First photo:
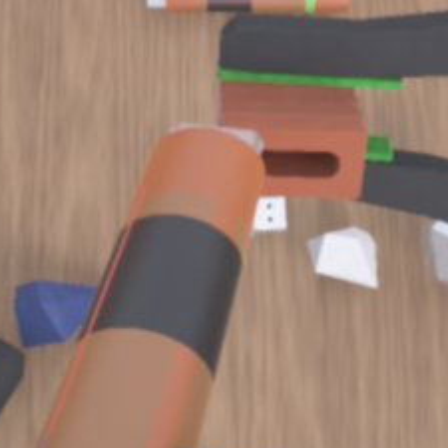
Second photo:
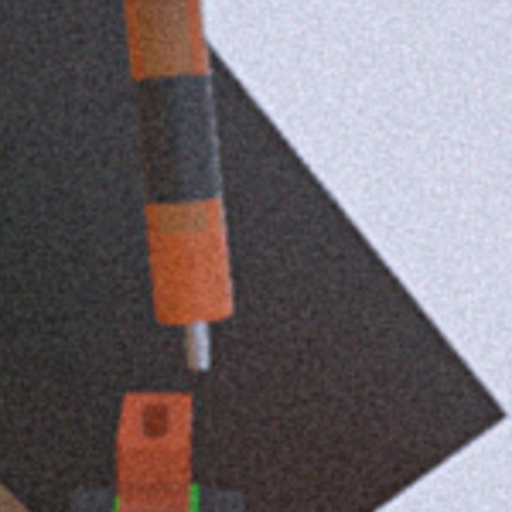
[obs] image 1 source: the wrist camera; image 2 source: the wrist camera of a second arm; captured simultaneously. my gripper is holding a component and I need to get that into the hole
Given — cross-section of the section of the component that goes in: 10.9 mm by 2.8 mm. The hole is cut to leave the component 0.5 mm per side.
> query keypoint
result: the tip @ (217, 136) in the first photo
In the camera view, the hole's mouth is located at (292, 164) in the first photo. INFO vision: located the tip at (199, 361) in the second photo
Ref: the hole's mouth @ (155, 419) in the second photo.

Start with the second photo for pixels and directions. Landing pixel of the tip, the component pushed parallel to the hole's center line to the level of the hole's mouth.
(198, 392)

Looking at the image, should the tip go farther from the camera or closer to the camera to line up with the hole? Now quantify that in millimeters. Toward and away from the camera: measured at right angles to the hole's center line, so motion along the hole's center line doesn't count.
9.4 mm closer

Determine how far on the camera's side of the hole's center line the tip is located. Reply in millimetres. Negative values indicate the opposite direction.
-9.4

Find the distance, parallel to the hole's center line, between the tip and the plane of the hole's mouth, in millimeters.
4.7 mm

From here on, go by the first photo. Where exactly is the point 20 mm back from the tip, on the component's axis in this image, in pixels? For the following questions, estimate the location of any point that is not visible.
(184, 238)

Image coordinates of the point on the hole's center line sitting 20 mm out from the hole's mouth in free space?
(303, 251)

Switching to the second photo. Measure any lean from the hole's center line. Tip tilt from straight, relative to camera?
10° toward the camera.

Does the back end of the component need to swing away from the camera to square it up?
No

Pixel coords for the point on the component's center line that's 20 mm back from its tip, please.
(185, 222)

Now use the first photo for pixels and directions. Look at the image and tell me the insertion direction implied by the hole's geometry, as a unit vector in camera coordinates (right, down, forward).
[0.08, -0.53, 0.85]

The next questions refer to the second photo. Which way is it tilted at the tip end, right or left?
right

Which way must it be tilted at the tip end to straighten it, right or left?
left

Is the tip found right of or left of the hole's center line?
Right

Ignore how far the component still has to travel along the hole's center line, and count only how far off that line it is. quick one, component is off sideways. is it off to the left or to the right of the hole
to the right

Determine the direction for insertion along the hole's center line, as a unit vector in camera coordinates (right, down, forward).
[-0.02, 0.96, 0.29]

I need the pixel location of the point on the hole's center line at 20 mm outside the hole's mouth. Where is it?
(155, 279)

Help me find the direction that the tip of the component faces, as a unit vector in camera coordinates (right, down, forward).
[0.09, 0.99, 0.13]

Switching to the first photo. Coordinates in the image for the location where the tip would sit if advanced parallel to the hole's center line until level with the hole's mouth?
(216, 118)

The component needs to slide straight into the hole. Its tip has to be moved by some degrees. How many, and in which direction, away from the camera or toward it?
5 degrees, away from the camera.

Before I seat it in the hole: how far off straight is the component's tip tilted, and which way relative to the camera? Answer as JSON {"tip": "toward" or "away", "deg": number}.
{"tip": "toward", "deg": 5}
